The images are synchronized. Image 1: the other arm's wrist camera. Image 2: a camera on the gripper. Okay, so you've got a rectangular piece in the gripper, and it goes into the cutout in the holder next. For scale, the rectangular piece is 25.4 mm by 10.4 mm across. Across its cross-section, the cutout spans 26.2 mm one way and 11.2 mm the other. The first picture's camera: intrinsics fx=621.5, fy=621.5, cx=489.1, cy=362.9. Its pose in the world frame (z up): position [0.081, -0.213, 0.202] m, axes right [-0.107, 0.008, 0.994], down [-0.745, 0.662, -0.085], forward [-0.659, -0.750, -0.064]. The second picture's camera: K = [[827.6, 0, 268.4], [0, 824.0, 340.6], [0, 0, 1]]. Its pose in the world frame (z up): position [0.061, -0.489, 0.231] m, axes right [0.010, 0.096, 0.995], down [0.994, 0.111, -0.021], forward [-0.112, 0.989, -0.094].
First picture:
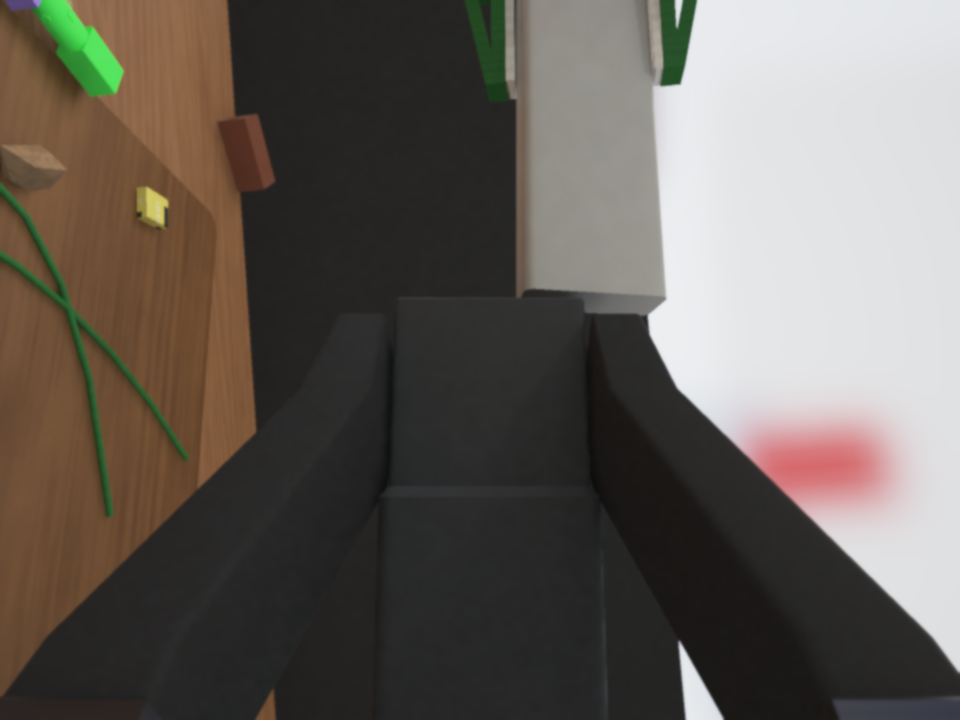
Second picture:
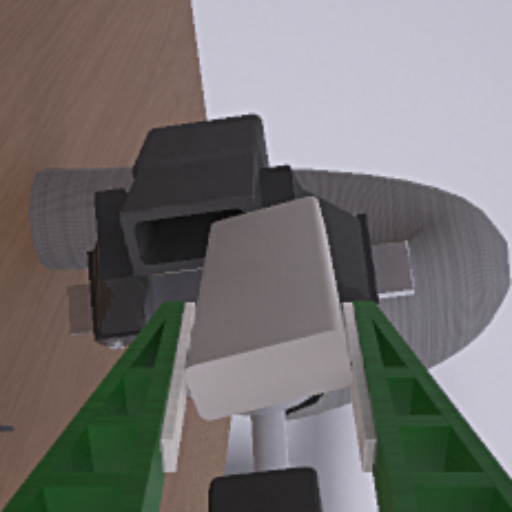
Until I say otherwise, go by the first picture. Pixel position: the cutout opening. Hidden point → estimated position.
(489, 310)

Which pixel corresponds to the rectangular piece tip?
(590, 302)

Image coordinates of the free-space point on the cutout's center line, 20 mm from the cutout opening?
(489, 206)

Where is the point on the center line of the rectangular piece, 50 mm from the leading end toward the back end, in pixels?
(582, 64)

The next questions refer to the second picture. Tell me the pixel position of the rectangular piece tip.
(268, 229)

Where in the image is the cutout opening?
(192, 237)

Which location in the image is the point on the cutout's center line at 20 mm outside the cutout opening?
(184, 274)

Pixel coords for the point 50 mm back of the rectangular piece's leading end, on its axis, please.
(268, 325)

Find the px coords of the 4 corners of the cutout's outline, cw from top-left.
(131, 222), (243, 207), (251, 251), (142, 266)

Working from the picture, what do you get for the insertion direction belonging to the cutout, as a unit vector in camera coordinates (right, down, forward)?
[0.00, -0.51, 0.86]

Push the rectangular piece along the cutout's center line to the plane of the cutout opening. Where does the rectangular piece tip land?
(268, 227)

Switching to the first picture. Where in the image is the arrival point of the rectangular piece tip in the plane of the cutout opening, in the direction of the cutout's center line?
(590, 310)

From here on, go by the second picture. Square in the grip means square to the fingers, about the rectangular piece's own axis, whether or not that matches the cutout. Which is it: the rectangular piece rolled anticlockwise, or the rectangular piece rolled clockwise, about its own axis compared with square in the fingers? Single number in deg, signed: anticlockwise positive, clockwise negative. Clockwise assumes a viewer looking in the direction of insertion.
16

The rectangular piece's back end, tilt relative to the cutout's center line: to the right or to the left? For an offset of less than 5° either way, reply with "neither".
neither

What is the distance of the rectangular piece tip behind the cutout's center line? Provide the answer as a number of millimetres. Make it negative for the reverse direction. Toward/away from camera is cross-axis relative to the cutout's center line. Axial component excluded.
-4.5

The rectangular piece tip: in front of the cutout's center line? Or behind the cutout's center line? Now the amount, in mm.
In front, 4.5 mm

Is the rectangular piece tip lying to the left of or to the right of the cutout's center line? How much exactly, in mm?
Right, 17.3 mm

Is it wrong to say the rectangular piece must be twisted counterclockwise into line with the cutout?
Yes

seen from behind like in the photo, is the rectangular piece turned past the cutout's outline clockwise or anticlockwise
anticlockwise

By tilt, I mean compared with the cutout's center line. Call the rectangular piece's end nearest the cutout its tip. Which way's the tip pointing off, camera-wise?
Away from the camera.

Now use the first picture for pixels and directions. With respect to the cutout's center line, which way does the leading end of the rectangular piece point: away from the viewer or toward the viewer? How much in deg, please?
Toward, 3°

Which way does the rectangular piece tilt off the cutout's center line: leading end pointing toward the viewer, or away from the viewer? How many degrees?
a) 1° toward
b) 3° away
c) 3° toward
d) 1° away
c
